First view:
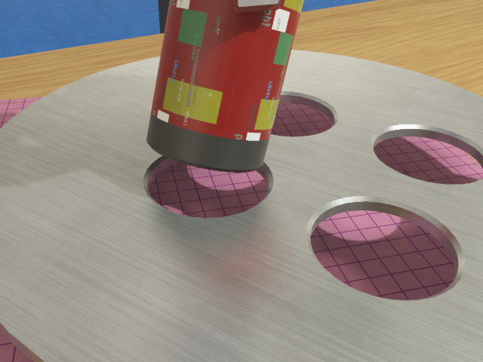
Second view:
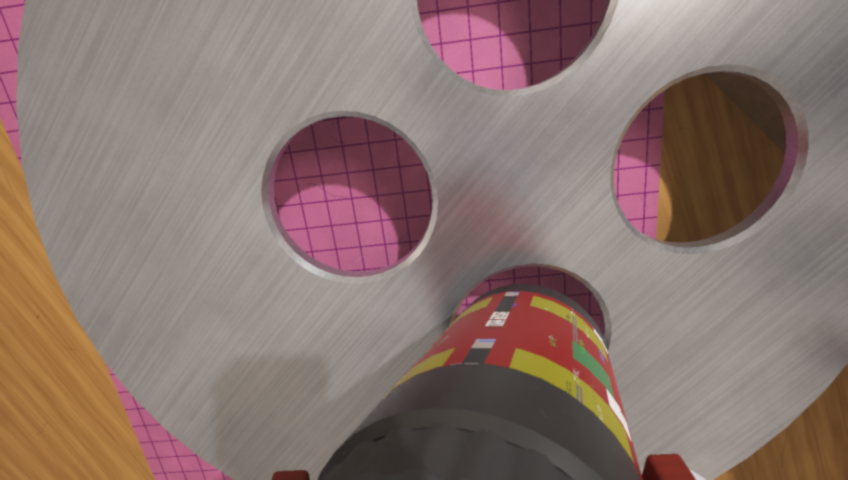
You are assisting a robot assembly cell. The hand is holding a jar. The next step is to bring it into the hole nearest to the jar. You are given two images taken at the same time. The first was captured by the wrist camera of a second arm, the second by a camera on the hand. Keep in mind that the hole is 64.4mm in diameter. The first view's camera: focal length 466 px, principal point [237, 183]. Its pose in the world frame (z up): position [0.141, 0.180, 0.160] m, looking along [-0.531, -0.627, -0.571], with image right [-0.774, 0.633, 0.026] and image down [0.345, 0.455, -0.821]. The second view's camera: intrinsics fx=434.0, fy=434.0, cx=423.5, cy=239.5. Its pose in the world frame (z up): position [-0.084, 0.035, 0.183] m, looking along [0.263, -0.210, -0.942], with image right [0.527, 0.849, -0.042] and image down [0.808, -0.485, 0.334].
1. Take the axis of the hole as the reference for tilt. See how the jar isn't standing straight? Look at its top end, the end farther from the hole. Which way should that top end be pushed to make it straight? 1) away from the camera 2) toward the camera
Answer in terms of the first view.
2
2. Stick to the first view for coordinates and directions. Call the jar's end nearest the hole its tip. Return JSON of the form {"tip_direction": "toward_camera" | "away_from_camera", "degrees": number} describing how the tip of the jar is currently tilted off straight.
{"tip_direction": "toward_camera", "degrees": 17}
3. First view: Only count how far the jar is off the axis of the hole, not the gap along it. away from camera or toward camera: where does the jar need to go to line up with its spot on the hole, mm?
toward camera, 3.3 mm
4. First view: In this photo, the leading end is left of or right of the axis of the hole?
Left
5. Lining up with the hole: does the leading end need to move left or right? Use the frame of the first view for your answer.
Right
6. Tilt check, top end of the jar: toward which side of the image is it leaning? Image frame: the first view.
Right
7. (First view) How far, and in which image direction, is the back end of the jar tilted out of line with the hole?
12° to the right
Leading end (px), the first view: [204, 153]
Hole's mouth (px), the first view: [208, 177]
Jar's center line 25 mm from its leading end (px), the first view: [214, 106]
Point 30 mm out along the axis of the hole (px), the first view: [208, 126]
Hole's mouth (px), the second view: [528, 338]
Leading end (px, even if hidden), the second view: [525, 358]
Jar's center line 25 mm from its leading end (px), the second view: [519, 384]
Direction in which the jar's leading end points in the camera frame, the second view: [0.31, -0.09, 0.95]
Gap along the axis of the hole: 12.5 mm
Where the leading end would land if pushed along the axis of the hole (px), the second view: [520, 341]
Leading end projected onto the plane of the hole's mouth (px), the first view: [205, 173]
